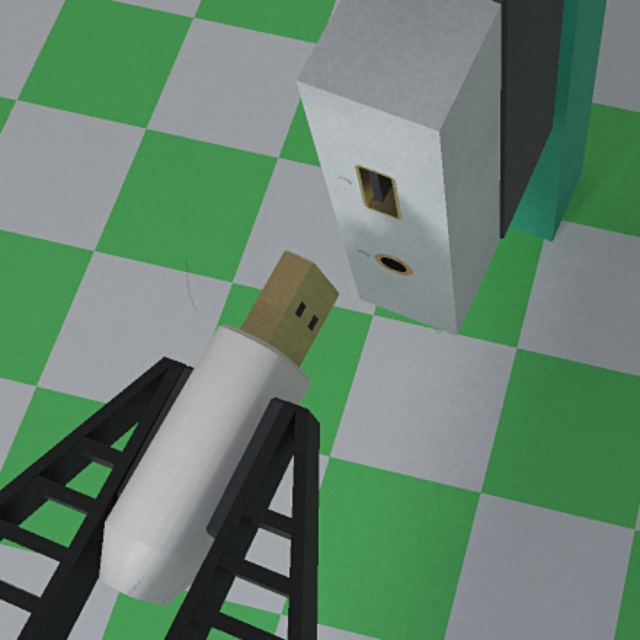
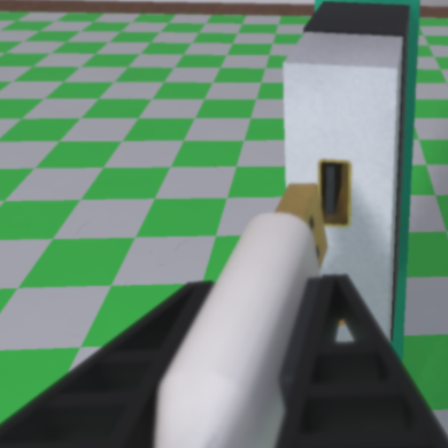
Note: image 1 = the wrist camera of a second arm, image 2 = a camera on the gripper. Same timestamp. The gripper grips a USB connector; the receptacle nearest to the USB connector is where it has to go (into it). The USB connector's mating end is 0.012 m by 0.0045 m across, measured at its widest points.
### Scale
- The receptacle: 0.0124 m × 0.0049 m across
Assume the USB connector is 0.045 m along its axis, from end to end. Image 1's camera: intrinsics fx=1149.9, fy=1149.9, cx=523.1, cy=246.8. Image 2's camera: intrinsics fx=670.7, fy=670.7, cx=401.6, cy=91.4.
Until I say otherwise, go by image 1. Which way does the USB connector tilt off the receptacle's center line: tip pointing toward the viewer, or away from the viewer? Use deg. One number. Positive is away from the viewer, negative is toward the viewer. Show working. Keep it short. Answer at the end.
If it were straight, the USB connector would be seen about 73° from end-on
It's seen about 79° from end-on
Its tail end leans 79 - 73 = 6° away from the viewer, so its tip points toward the viewer
Answer: -6

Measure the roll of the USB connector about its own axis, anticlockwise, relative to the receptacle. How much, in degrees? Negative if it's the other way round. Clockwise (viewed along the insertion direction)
7

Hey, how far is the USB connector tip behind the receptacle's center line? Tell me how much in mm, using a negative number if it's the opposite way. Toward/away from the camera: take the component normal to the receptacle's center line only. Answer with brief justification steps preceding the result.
Image 1: tip at [313, 272], receptacle at [379, 192]
Image 2: tip at [308, 215], receptacle at [334, 193]
Let g be the gap along the axis, d the offset away from image 1's camera, and s the offset to the right in image 1
s ≈ -3.1 mm
In image 1 it looks 13.2 mm out along the axis: 0.93 g + 0.38 d = 13.2
In image 2 it looks 4.2 mm out along the axis: 0.49 g + 0.87 d + 0.05 s = 4.2
Solving: g = 15.8 mm, d = -3.9 mm
Answer: -3.9

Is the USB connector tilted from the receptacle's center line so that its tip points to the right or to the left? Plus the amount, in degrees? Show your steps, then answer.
Tip at [313, 272]
30 mm back along its center line: [196, 480]
If it were straight, that would be at [205, 483]
The difference has a component of 10.0 px to the left
At about 8.27 px/mm, that's 10.0 / 8.27 = 1.2 mm
Its tail end leans asin(1.2 / 30) = 2° that way, so its tip points to the right
Answer: 2° right

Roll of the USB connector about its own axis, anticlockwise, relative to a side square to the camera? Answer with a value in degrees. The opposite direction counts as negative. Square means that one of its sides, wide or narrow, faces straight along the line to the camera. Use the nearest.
25
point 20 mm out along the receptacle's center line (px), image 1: [317, 316]
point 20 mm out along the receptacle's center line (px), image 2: [316, 257]
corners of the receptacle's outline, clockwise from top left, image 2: [320, 161], [348, 162], [348, 225], [320, 223]
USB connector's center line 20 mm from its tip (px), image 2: [270, 308]
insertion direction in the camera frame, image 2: [0.04, -0.34, 0.94]
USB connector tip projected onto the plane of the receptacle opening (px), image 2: [324, 169]
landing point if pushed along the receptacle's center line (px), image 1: [364, 173]

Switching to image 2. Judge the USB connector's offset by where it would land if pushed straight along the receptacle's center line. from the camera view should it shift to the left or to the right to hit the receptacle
to the right

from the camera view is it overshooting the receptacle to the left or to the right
to the left
